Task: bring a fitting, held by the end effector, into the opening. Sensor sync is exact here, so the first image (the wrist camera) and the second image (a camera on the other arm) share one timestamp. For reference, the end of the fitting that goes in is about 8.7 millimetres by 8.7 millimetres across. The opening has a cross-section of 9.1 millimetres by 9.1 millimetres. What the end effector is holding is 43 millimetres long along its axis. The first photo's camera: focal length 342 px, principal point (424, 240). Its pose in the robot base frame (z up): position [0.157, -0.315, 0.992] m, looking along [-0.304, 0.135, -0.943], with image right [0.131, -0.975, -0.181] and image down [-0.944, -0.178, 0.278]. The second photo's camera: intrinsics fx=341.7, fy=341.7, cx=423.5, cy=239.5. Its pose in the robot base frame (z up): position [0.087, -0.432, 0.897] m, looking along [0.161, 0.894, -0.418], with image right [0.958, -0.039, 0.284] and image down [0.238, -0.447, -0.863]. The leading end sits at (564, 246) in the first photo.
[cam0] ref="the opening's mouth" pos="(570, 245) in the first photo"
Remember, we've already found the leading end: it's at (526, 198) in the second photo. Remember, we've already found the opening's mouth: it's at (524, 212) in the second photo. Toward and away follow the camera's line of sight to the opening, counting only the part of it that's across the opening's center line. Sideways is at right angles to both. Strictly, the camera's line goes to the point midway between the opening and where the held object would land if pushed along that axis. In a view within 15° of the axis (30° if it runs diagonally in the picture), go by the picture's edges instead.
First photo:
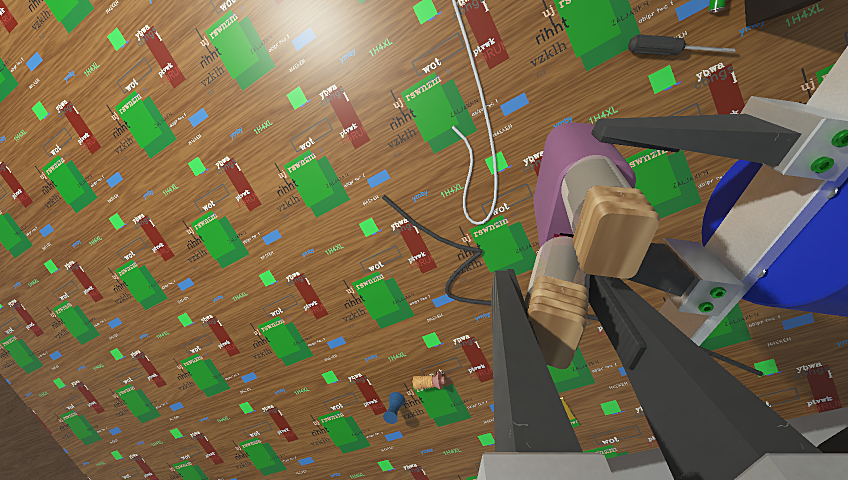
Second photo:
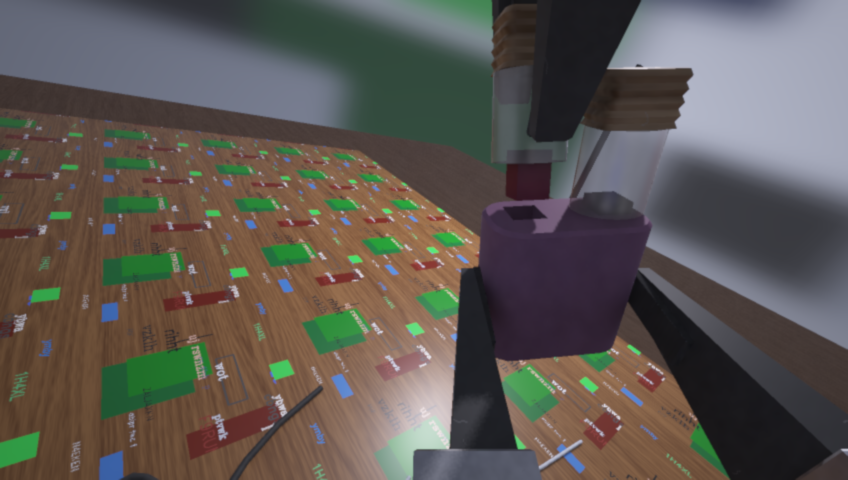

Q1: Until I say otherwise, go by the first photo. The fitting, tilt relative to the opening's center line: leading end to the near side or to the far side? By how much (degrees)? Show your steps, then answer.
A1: Leading end at (564, 246)
30 mm back along its center line: (555, 304)
If it were straight, that would be at (580, 310)
The difference has a component of 7.8 px to the near side
At about 2.77 px/mm, that's 7.8 / 2.77 = 2.8 mm
Its back end leans asin(2.8 / 30) = 5° that way, so its leading end points to the far side
=> Far side, 5°
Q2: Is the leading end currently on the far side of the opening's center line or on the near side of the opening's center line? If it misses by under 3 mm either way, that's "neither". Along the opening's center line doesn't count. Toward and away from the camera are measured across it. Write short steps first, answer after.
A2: The first photo: leading end at (564, 246), opening at (570, 245)
The second photo: leading end at (526, 198), opening at (524, 212)
Let g be the gap along the axis, d the offset away from the first photo's camera, and s the offset to the right in the first photo
s ≈ -1.9 mm
In the first photo it looks 0.0 mm out along the axis: 0.58 g + 0.81 d + 0.01 s = 0.0
In the second photo it looks 3.9 mm out along the axis: 0.93 g - 0.28 d - 0.26 s = 3.9
Solving: g = 3.0 mm, d = -2.1 mm
=> neither
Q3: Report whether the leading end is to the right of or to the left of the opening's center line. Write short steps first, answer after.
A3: Leading end at (564, 246), opening at (570, 245)
Gap along the axis ≈ 3.0 mm
Pushed straight in, it lands at (563, 241)
Its miss has a component of 5.9 px left
Scale that way ≈ 3.13 px/mm
Offset = 5.9 / 3.13 = 1.9 mm
=> Left
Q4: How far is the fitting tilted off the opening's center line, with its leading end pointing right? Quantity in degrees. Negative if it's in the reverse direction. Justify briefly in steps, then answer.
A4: Leading end at (564, 246)
30 mm back along its center line: (555, 304)
If it were straight, that would be at (580, 310)
The difference has a component of 23.0 px left
At about 3.99 px/mm, that's 23.0 / 3.99 = 5.8 mm
Its back end leans asin(5.8 / 30) = 11° that way, so its leading end points right
=> 11
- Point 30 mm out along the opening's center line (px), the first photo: (587, 307)
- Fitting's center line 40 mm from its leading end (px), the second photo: (534, 30)
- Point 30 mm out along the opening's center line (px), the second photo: (540, 89)
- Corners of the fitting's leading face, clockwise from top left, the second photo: (506, 196), (535, 195), (548, 199), (517, 200)
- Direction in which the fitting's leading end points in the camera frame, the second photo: [0.03, 0.96, 0.26]
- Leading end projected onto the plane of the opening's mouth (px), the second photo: (525, 208)
